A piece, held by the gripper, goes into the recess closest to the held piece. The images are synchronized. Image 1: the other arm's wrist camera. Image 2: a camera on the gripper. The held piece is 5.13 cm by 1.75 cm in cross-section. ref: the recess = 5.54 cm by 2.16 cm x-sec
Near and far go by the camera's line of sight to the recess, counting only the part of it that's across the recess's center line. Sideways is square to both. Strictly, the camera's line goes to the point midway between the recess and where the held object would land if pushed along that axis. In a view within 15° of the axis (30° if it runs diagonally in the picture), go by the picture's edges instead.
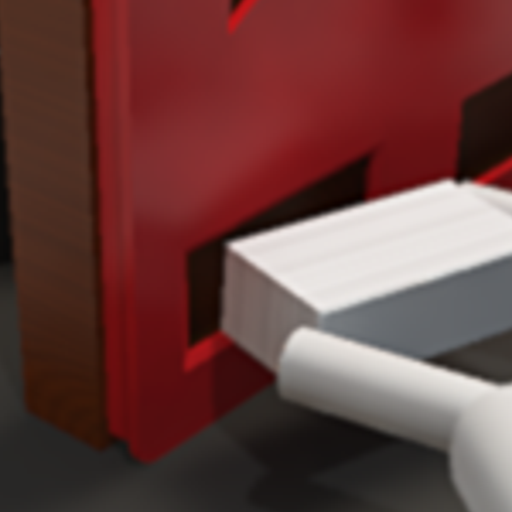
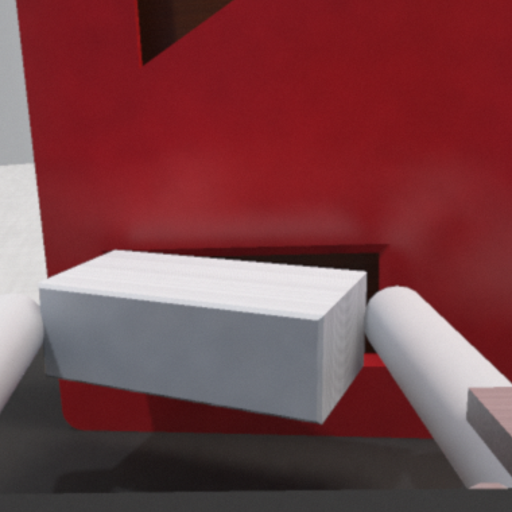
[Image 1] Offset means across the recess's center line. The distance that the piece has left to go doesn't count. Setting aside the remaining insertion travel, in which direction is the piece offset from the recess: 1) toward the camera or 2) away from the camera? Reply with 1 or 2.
1

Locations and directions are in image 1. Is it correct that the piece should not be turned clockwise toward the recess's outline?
Yes

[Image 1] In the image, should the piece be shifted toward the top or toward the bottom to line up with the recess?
Toward the bottom

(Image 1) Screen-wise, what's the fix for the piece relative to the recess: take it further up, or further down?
Take it further down on the screen.

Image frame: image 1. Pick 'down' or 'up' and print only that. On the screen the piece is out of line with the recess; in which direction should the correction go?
down

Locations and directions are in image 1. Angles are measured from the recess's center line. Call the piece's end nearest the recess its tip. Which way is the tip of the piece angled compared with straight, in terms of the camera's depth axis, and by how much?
Away from the camera, 12°

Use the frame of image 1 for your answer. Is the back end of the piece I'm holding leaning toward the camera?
Yes.

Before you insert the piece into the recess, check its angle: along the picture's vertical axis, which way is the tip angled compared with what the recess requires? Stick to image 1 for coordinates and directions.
Up

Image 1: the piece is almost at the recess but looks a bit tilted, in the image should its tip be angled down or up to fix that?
its tip should be angled down.
